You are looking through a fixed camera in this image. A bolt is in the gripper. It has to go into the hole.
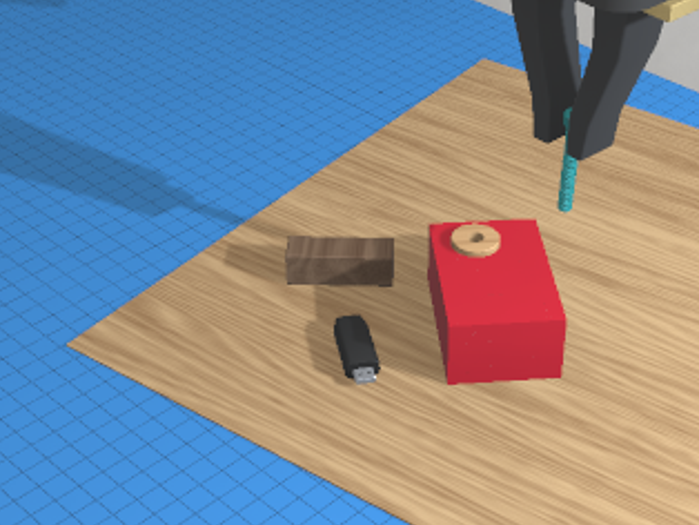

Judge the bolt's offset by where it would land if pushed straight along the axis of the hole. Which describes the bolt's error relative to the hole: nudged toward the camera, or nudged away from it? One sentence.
It's nudged toward the camera.

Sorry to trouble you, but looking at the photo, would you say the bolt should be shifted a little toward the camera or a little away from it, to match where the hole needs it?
away

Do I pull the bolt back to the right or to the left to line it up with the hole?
left

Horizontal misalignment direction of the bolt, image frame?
right
